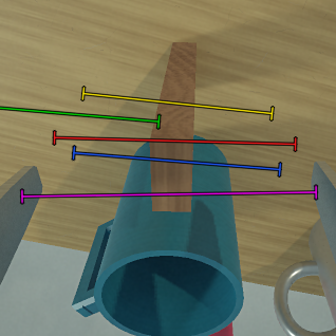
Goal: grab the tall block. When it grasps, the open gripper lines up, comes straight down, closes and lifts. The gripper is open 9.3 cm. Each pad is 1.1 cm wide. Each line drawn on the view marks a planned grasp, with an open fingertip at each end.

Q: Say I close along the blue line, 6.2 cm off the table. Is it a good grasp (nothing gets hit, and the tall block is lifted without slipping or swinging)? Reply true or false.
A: true
